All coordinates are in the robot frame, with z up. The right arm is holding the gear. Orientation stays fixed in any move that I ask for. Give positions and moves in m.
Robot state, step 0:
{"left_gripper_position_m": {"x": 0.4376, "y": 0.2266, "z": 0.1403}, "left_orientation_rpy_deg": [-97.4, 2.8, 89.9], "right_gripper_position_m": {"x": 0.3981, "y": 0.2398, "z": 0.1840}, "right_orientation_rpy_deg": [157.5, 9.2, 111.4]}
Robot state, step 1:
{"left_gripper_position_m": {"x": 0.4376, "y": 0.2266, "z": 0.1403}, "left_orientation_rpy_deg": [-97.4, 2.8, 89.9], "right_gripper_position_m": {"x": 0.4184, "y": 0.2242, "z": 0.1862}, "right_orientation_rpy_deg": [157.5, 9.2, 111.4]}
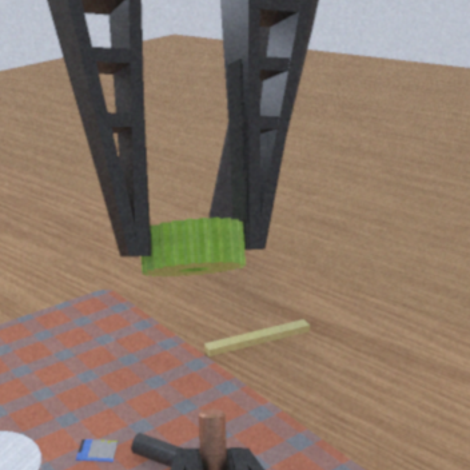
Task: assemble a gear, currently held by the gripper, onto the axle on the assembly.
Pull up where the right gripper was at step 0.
{"x": 0.3981, "y": 0.2398, "z": 0.1840}

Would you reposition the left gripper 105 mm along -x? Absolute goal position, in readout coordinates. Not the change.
{"x": 0.3326, "y": 0.2266, "z": 0.1403}
